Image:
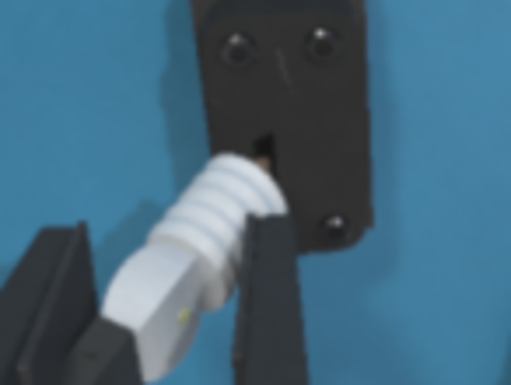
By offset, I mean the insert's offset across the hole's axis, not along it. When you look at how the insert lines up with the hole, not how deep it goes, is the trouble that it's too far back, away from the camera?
No
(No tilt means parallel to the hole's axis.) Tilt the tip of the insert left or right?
Left
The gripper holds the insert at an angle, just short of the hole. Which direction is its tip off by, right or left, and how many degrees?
Right, 30 degrees
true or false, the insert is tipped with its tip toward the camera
true
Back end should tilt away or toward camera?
toward
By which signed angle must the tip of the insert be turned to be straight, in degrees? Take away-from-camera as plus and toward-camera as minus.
+10°
